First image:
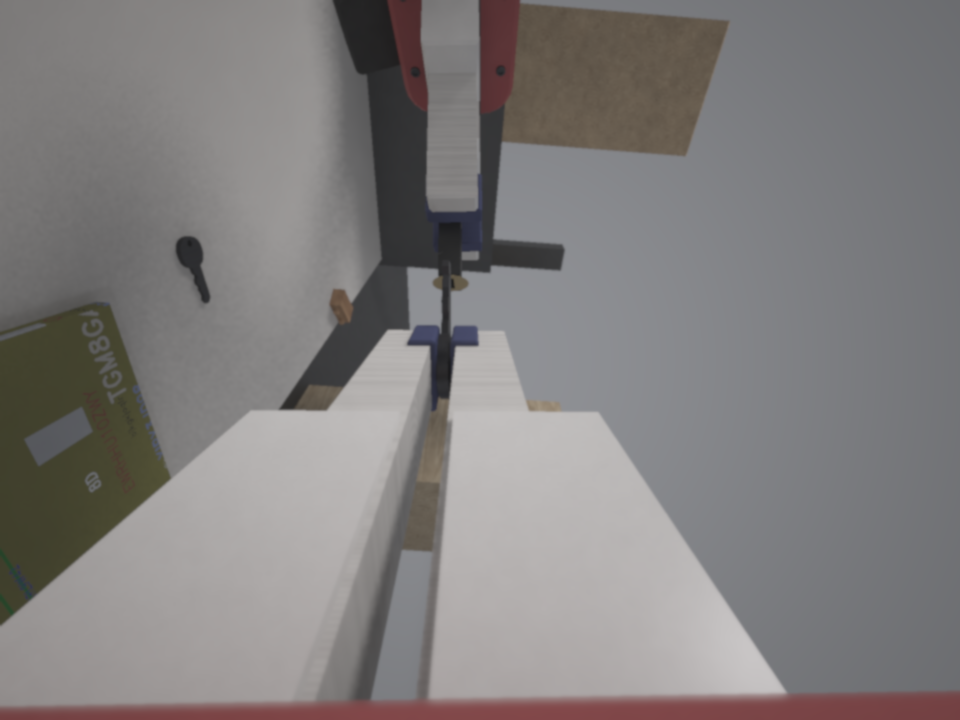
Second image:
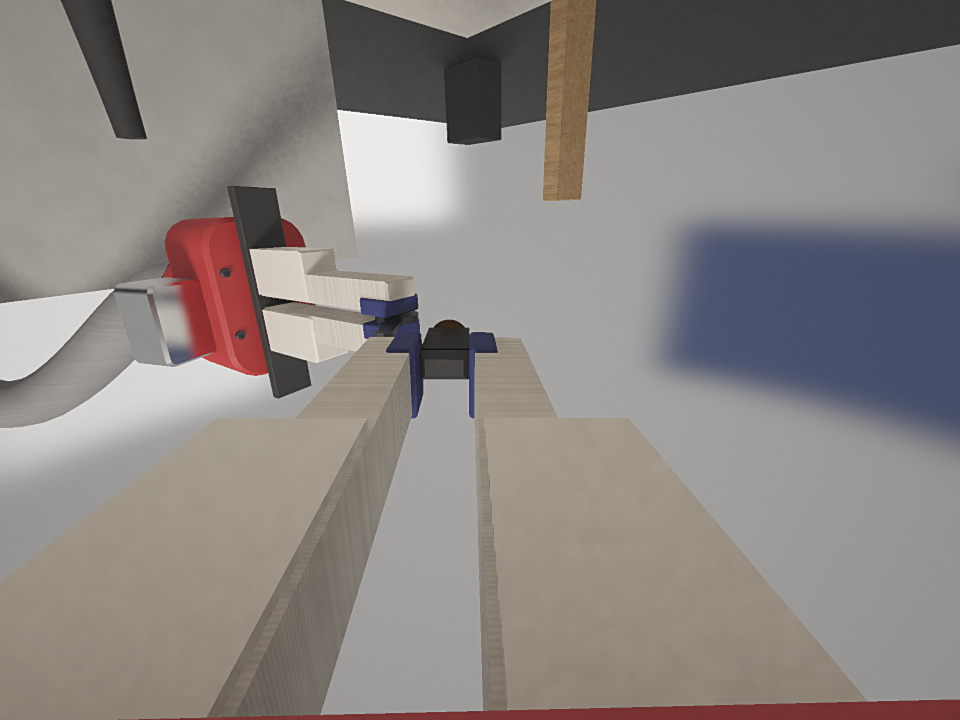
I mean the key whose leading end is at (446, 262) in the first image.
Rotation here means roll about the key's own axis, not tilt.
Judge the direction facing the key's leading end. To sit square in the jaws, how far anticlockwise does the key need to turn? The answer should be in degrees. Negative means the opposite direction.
3
